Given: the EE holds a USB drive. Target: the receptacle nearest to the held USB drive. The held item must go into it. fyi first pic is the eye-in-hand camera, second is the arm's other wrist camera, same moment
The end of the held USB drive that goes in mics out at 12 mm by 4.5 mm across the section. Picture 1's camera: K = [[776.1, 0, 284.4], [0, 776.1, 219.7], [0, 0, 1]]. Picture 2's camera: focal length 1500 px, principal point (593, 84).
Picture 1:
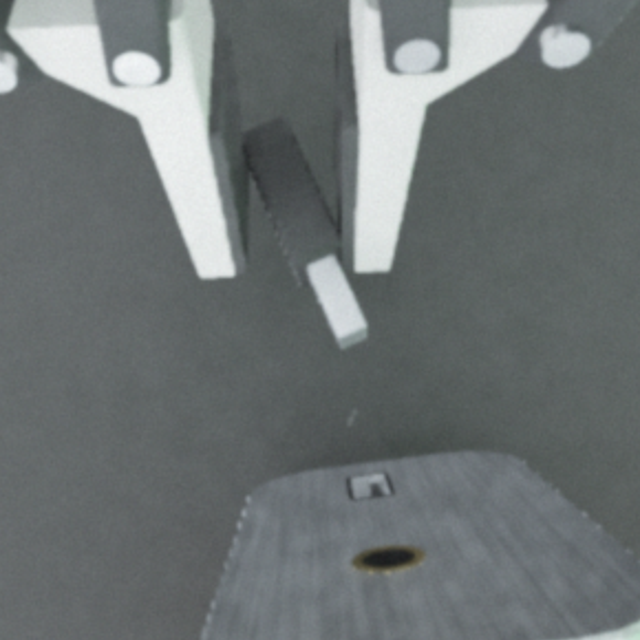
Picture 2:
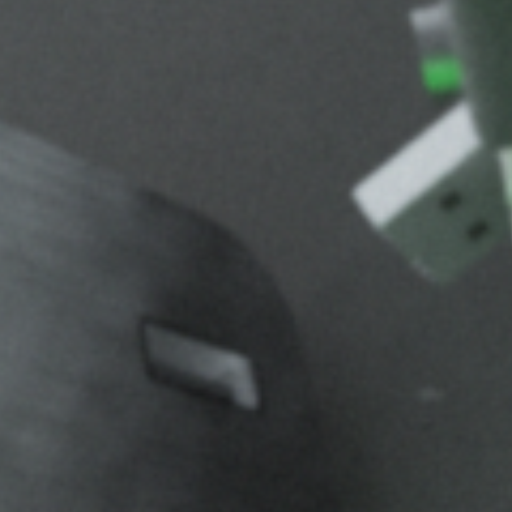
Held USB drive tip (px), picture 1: (353, 338)
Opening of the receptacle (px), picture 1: (369, 485)
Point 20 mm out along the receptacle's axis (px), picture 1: (350, 352)
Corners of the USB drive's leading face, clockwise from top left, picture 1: (338, 338), (366, 326), (366, 338), (340, 349)
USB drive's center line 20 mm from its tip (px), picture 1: (301, 224)
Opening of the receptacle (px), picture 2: (202, 367)
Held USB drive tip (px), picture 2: (397, 242)
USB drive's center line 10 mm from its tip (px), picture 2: (492, 165)
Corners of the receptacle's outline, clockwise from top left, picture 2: (143, 322), (247, 360), (257, 409), (152, 375)
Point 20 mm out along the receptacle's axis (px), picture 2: (377, 247)
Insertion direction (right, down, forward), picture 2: [-0.80, 0.54, 0.26]
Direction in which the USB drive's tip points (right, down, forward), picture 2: [-0.77, 0.63, -0.07]
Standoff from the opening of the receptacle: 0.0220 m
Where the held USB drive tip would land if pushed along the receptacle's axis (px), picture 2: (203, 374)
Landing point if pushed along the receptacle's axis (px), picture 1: (374, 485)
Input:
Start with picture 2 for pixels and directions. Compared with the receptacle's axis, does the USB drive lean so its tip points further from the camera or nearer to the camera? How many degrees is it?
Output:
19 degrees nearer
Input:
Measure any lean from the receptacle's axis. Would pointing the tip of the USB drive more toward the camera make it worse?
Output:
Yes
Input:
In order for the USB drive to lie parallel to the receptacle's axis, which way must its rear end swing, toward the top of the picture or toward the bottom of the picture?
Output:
Down
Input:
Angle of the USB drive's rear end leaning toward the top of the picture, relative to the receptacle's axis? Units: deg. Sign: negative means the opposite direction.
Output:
5
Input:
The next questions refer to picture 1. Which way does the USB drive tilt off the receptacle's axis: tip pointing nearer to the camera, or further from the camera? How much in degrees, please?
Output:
12 degrees nearer
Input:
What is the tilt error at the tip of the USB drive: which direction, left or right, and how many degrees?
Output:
Right, 16°
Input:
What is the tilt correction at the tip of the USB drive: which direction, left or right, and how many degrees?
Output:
Left, 16°
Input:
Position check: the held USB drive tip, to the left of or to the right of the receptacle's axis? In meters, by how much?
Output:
0.0008 m right
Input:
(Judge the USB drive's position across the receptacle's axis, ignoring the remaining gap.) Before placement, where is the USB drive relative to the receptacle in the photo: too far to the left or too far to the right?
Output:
It's too far to the right.
